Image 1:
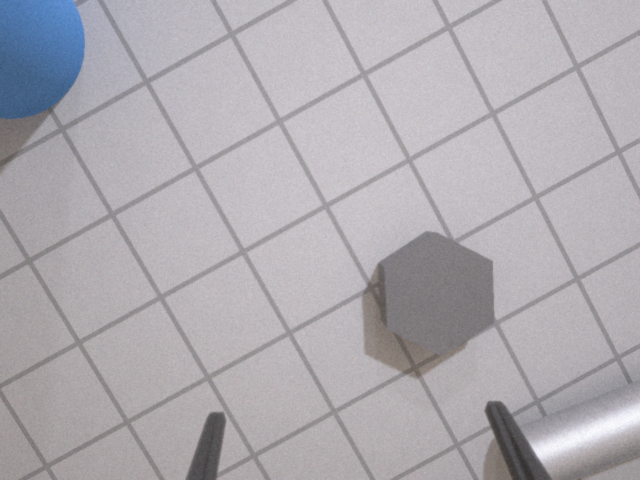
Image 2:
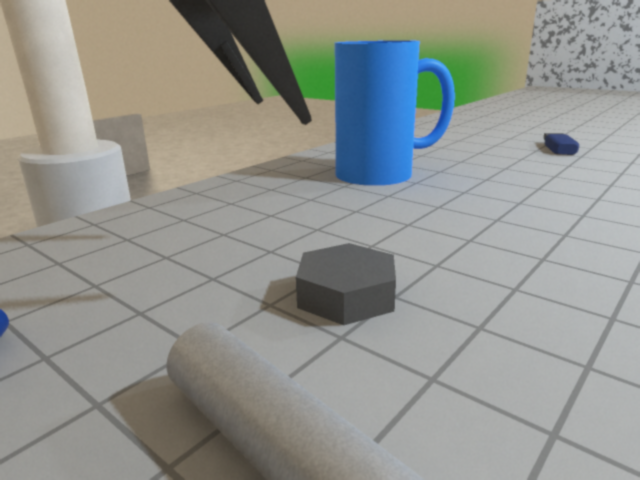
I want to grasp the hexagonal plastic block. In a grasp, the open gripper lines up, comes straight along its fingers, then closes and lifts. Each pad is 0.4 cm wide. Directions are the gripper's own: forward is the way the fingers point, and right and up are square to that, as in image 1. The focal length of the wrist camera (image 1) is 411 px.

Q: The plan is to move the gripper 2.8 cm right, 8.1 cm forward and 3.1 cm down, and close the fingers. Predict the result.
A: A finger hits the hexagonal plastic block on the way in.
